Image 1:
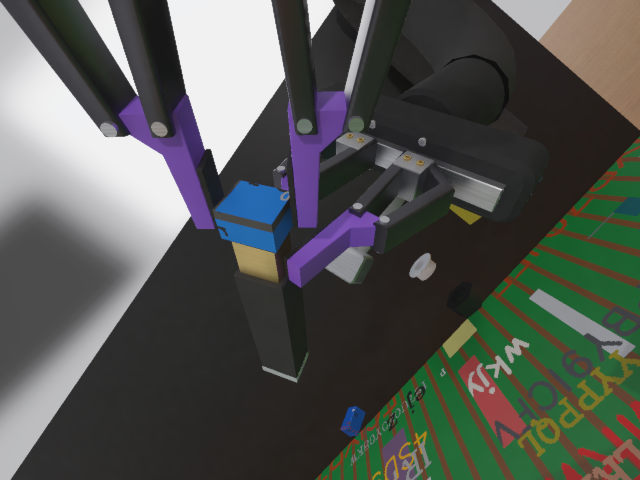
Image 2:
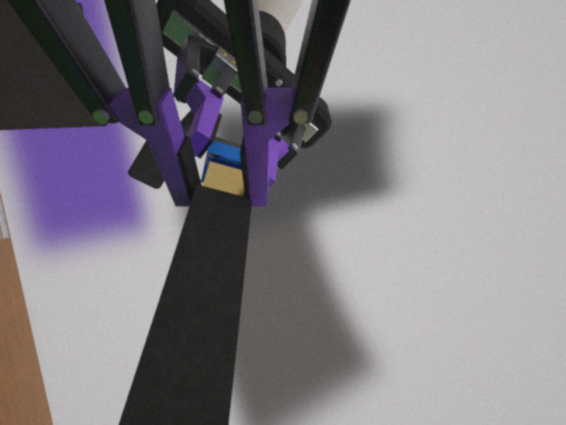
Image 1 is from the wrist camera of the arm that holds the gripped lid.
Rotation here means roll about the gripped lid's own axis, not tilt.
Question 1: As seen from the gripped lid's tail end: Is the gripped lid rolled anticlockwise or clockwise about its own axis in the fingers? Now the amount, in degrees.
20 degrees clockwise

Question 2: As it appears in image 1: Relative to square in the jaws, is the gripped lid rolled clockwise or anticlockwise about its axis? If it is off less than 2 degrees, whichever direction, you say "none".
clockwise

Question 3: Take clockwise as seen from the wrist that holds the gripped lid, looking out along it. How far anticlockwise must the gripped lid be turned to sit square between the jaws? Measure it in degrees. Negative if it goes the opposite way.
20
